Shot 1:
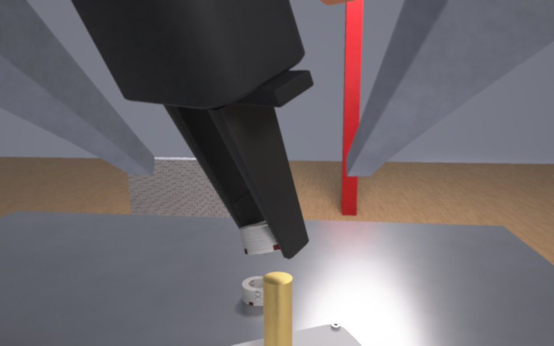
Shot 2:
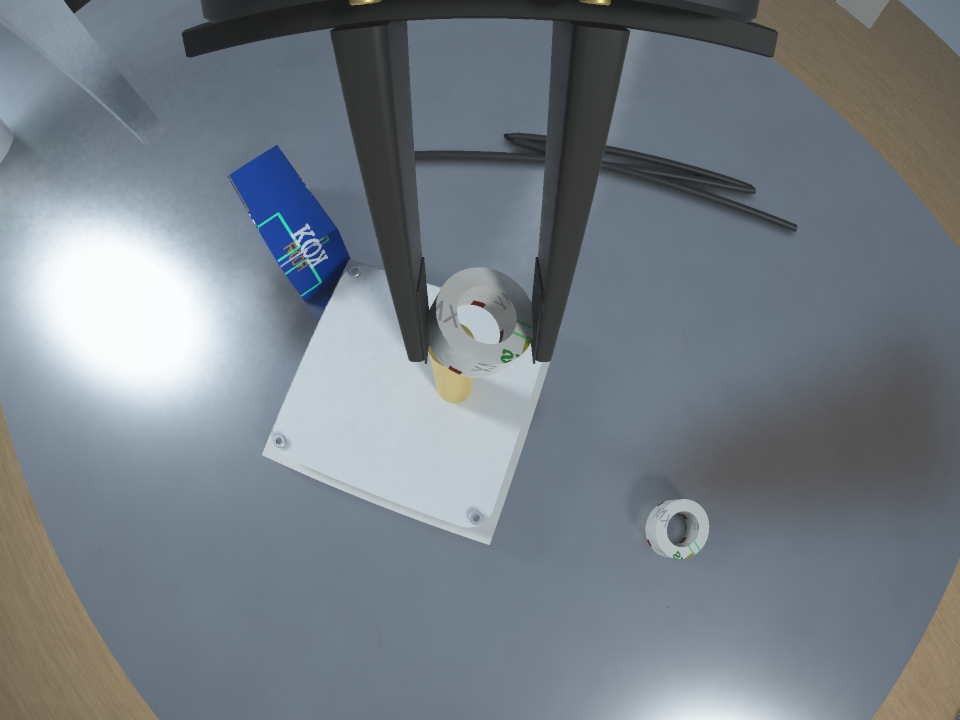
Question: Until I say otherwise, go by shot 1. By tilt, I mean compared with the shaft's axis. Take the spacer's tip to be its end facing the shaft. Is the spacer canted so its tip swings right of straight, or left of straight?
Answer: Right
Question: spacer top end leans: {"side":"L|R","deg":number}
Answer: {"side":"L","deg":11}
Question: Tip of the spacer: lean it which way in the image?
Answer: Left
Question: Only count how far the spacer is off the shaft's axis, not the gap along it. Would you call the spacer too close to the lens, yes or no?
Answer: No
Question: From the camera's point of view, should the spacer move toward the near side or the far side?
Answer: Toward the near side.
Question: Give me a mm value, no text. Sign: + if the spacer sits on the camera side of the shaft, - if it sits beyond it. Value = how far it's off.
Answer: -6
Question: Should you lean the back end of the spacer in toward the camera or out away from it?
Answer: toward
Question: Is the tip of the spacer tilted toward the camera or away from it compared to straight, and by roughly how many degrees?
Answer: Toward the camera, 12°
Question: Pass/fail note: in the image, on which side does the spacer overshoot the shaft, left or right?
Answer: Left
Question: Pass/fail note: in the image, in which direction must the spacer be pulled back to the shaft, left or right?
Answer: Right
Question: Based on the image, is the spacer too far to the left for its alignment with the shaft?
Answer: Yes
